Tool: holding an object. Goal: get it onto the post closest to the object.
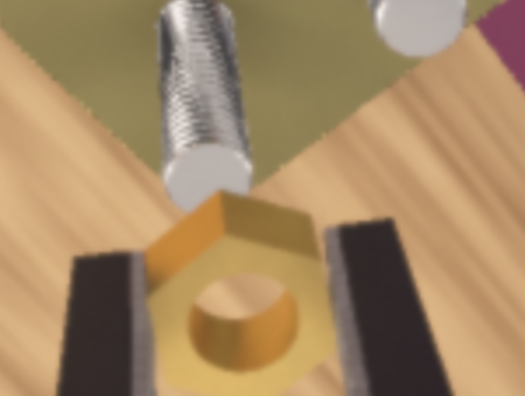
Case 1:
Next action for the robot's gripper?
Swing the object's rear end 7 degrees away from the camera, pivoting on its leading end. Move the object 2.4 mm left and 5.0 mm away from the camera. Then push it straight on.

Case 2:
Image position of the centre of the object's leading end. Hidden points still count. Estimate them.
(237, 272)

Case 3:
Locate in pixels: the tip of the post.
(208, 182)

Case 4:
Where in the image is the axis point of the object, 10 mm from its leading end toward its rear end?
(243, 322)

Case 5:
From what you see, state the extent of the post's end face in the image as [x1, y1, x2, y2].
[164, 145, 252, 218]

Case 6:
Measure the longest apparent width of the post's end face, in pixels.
88

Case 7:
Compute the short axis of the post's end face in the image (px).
73

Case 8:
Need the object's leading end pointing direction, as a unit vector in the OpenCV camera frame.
[-0.10, -0.27, 0.96]

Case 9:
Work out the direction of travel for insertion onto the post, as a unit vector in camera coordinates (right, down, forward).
[-0.10, -0.38, 0.92]

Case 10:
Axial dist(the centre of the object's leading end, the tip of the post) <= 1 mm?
no

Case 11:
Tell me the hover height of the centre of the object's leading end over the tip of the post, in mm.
24.8

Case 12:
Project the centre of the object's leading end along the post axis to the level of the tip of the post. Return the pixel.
(223, 147)
